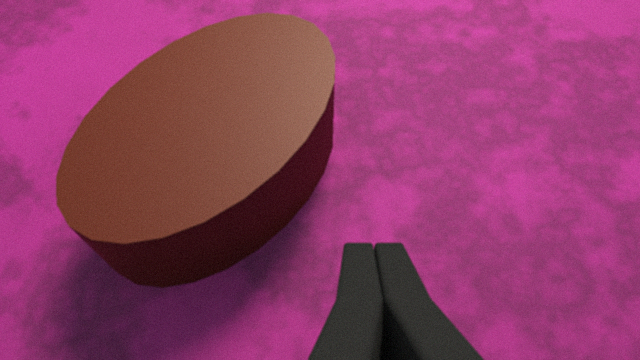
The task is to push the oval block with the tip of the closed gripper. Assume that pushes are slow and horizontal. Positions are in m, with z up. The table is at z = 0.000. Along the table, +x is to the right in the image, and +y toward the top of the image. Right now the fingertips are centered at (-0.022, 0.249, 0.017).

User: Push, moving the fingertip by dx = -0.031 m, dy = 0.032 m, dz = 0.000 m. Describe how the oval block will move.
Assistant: It slides along with almost no turn.

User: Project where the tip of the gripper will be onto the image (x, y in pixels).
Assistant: (237, 164)

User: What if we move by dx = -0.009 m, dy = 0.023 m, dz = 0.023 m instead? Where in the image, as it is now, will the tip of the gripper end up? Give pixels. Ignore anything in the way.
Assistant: (330, 144)

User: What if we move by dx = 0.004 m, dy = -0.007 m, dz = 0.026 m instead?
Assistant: (414, 287)

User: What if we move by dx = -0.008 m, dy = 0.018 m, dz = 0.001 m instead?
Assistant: (331, 213)

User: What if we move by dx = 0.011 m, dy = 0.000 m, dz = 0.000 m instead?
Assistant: (423, 291)

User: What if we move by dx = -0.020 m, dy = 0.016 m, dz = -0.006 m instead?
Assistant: (283, 235)

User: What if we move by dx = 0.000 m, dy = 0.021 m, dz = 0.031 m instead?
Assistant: (380, 126)
